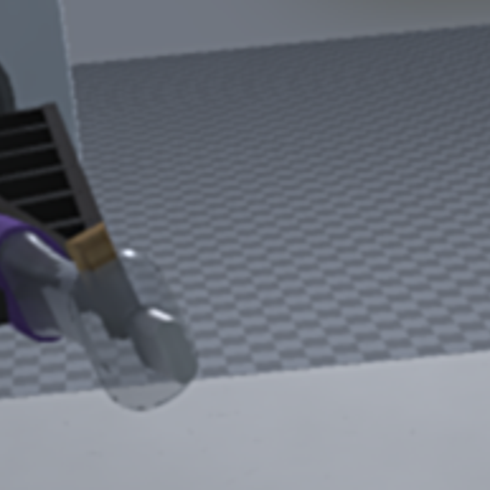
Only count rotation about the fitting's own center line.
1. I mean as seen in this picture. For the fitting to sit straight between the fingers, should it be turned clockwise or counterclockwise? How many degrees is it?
17° clockwise
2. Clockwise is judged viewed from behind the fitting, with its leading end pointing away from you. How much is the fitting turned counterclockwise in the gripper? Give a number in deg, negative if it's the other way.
-17
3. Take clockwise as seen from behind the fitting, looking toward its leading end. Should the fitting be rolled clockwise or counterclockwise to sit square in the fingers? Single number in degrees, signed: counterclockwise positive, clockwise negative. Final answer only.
+17
